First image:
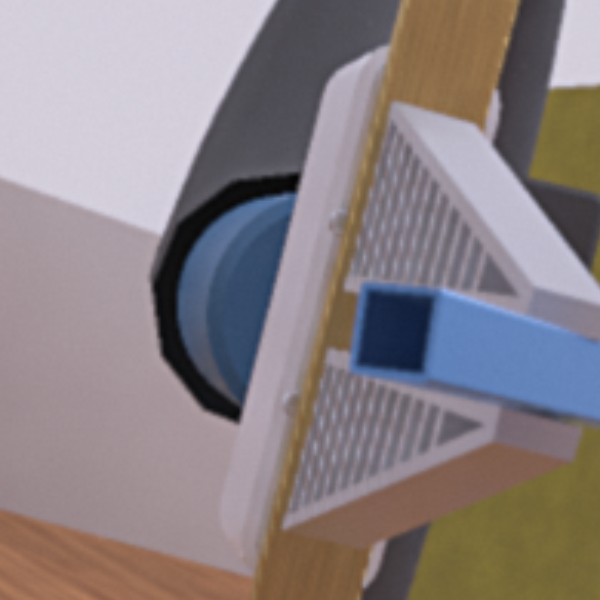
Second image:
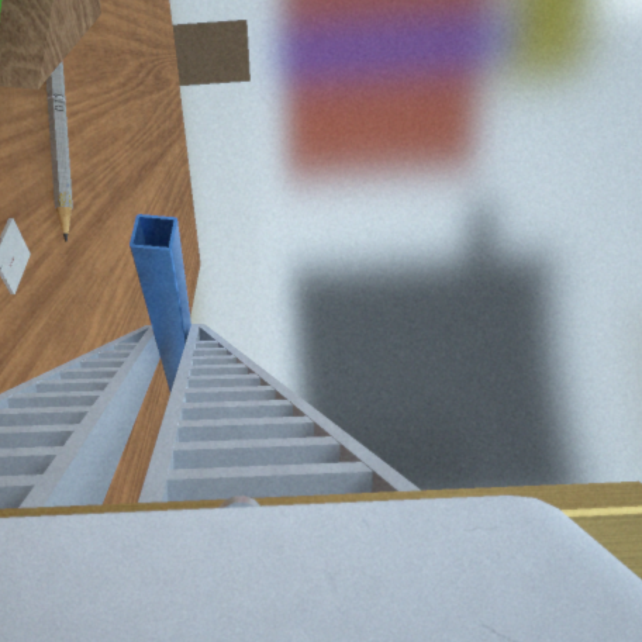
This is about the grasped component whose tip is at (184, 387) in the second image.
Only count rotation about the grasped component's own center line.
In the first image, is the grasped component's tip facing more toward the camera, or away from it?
Toward

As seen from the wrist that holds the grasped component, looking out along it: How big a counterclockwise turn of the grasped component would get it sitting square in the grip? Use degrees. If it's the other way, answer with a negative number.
7

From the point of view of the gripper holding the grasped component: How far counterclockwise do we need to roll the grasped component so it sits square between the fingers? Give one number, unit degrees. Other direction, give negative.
7
